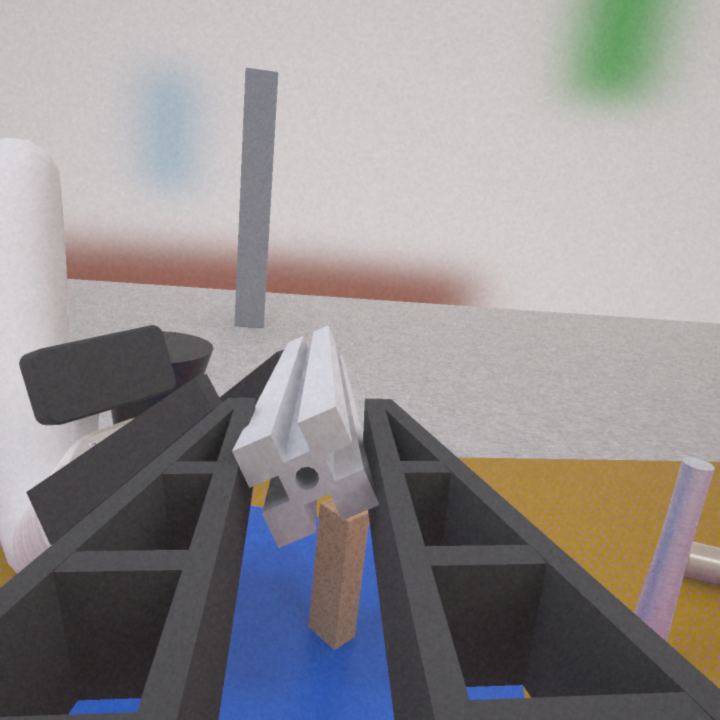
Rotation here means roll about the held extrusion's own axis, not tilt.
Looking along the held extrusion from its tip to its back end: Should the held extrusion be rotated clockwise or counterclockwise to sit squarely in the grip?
Counterclockwise
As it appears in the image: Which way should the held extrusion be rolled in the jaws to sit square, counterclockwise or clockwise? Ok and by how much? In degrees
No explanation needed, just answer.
Clockwise, 24°
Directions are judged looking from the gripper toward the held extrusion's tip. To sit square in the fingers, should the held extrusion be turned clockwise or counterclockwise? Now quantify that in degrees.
Clockwise, 24°
